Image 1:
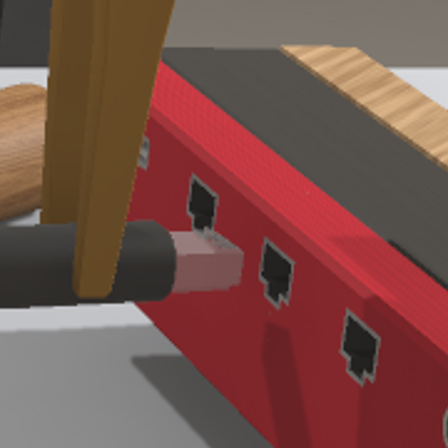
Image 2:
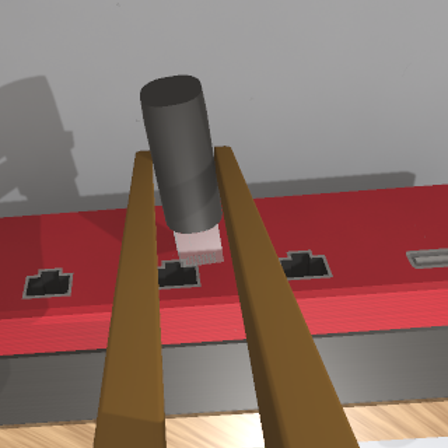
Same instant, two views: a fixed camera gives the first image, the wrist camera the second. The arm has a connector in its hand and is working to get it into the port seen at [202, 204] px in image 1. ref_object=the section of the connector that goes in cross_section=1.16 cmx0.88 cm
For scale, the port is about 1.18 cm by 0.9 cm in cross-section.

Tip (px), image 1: [227, 257]
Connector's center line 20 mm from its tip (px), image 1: [134, 261]
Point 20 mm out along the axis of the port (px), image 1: [109, 204]
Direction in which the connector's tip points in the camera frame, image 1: [0.88, 0.04, 0.47]
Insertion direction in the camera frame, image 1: [0.93, 0.05, 0.38]
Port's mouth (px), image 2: [304, 267]
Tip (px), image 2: [201, 256]
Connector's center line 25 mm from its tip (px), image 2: [188, 185]
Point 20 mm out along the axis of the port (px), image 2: [308, 212]
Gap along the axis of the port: 7 mm
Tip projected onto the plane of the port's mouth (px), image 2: [202, 274]
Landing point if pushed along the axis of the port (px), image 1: [259, 257]
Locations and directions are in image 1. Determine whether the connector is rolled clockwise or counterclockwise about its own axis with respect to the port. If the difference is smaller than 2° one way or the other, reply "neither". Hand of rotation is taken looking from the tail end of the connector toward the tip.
neither
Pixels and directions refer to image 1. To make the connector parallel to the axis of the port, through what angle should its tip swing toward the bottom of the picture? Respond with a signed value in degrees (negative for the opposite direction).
+1.5
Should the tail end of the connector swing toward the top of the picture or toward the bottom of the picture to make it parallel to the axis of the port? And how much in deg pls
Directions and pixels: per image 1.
1.5° up
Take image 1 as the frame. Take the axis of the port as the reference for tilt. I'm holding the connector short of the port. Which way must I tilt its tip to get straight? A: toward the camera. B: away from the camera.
A
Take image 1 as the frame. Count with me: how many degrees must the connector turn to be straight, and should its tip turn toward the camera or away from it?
5.5 degrees, toward the camera.
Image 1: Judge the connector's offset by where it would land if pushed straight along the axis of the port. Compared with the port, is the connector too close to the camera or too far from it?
Too close
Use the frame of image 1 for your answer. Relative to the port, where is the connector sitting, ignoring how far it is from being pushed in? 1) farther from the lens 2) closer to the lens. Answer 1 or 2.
2
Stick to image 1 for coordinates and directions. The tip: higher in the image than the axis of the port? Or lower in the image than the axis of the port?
Lower
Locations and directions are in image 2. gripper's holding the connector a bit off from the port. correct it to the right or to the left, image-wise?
to the right
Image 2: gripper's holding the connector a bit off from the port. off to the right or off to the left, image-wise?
to the left
